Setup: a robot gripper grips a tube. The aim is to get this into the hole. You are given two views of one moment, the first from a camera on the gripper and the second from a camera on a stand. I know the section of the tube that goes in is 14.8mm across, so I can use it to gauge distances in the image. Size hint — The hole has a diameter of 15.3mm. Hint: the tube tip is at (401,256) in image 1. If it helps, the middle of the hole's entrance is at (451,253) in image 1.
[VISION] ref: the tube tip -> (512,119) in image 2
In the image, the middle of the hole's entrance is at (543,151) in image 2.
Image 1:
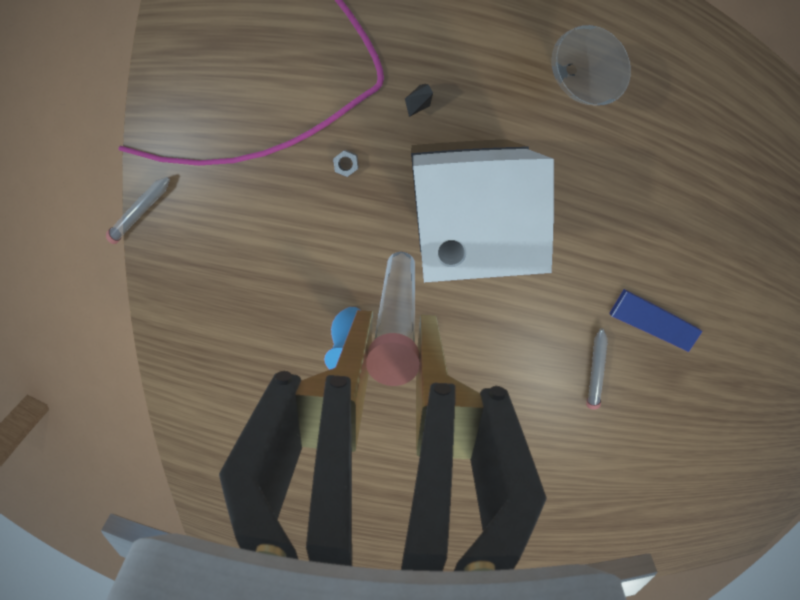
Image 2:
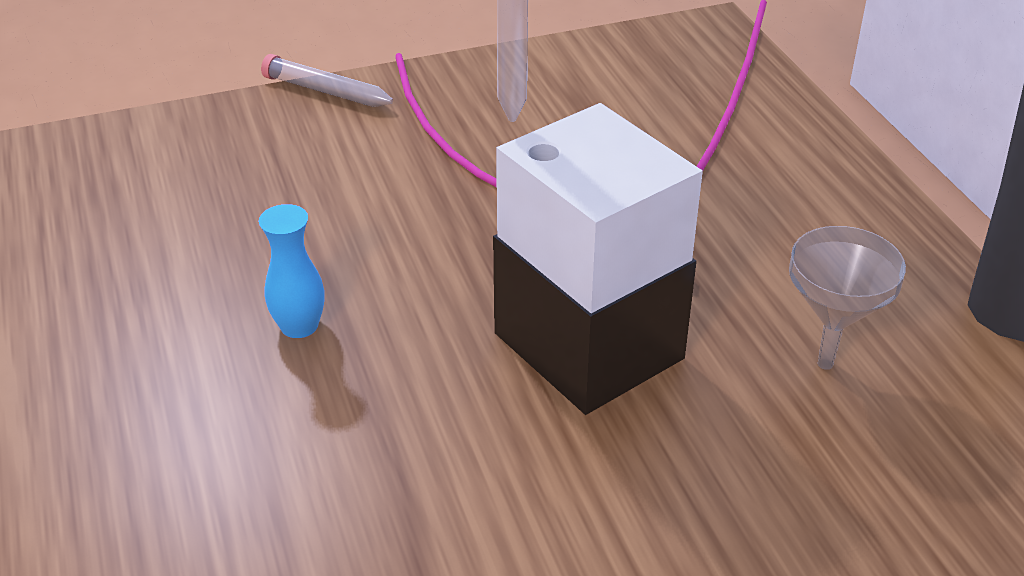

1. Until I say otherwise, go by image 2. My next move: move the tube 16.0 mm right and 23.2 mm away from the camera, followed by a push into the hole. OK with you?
Not yet. That move goes the wrong way. Shift the tube 16.0 mm right and 23.2 mm toward the camera. Then guide it straight in.
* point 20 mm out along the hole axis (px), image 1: (454,266)
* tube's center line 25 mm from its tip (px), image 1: (400,273)
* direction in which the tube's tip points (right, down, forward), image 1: [0.03, -0.44, 0.90]
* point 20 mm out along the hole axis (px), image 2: (544,117)
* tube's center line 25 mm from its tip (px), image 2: (512,77)
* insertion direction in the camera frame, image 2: [0.00, 0.76, 0.65]
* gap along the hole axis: 3.1 mm
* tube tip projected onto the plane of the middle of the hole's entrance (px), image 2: (512,125)
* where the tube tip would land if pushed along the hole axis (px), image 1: (401,254)
